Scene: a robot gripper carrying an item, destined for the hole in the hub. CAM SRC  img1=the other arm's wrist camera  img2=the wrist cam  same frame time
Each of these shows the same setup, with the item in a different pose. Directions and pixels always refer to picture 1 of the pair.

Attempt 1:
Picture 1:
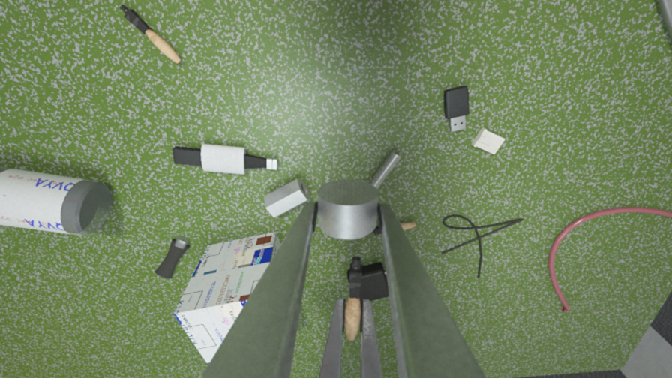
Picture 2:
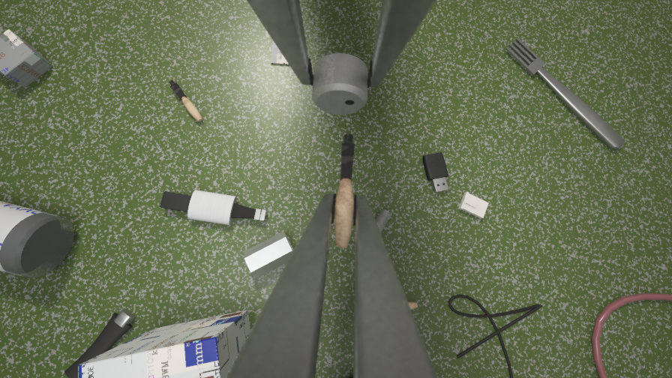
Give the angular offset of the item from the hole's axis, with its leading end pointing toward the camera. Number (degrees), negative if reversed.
-2.6
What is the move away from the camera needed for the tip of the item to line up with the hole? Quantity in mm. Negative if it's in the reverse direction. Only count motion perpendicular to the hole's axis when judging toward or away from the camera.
0.0
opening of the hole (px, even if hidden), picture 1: (357, 227)

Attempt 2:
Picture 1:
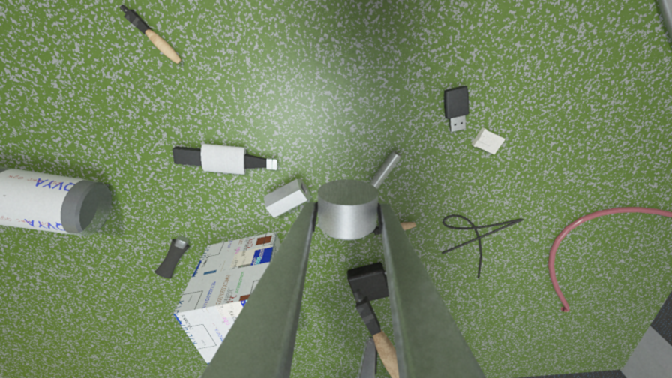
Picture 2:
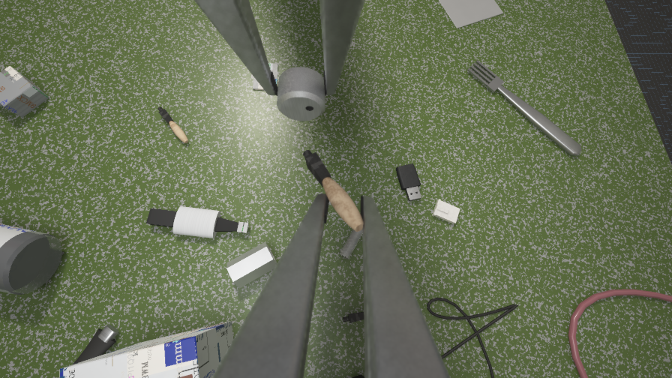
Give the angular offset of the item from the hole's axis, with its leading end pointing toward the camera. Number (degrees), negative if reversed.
-20.8
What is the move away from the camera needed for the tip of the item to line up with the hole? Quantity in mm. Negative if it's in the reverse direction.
6.4
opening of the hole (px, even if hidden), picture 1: (357, 227)

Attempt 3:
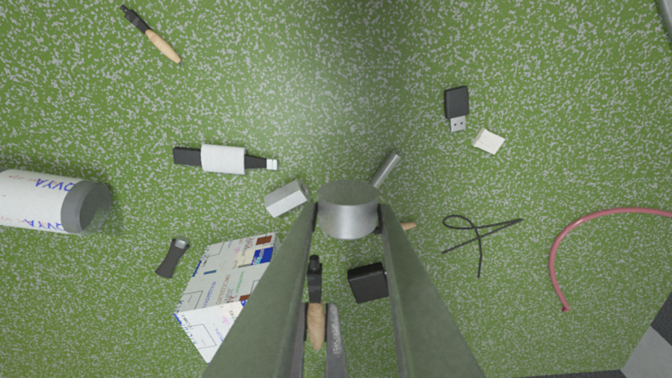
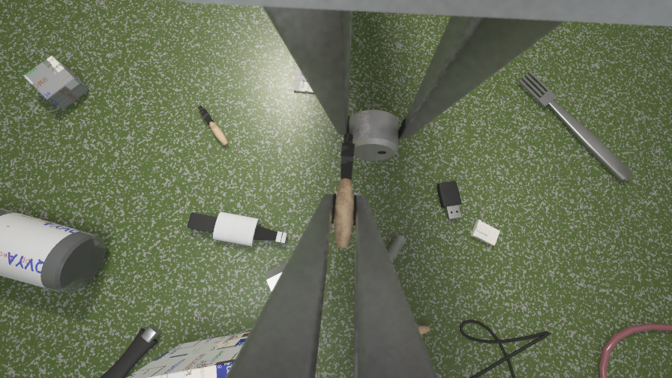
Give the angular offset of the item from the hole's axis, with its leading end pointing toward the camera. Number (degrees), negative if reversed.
0.0
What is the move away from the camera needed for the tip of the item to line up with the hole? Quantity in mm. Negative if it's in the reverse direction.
18.2
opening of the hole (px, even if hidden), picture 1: (357, 227)

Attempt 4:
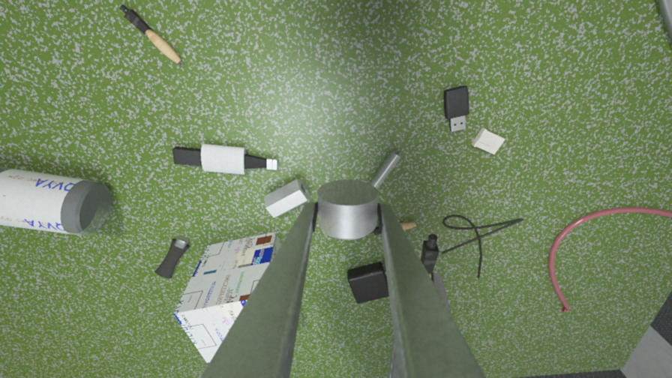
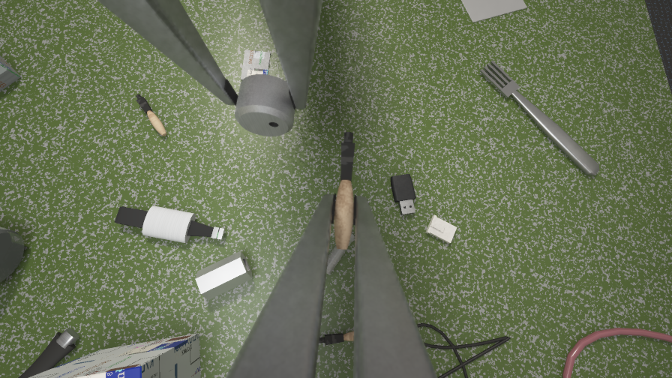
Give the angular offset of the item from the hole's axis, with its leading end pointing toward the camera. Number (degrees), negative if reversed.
8.5
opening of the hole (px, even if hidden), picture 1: (357, 227)

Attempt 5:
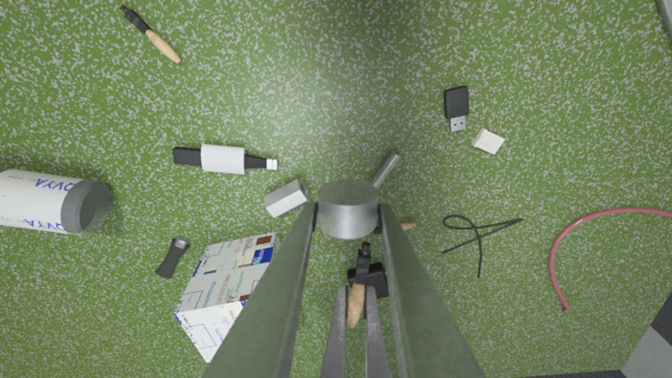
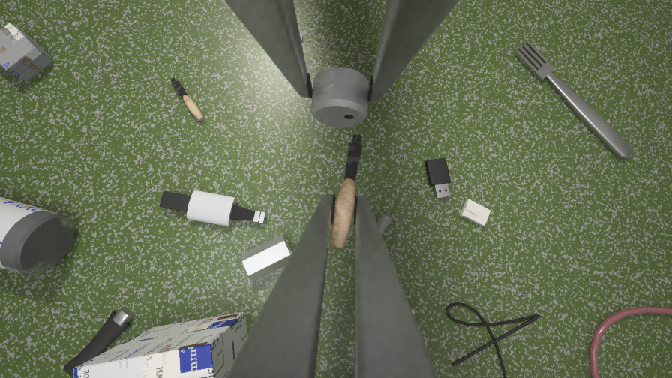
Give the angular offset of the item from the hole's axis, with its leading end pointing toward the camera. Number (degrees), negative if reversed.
-2.9
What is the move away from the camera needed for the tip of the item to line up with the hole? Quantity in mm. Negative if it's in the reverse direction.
-0.7
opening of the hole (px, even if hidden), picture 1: (357, 227)
